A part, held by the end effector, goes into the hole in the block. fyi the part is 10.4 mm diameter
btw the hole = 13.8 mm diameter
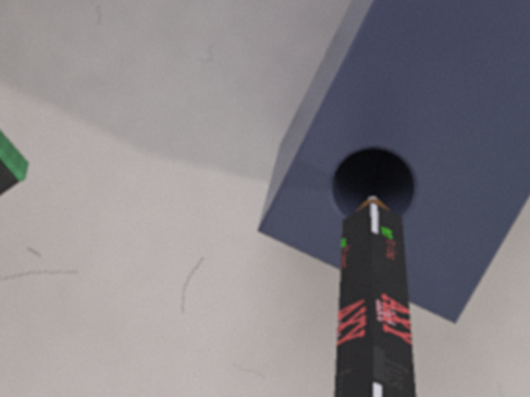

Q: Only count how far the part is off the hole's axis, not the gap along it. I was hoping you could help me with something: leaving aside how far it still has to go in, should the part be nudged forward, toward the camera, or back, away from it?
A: forward
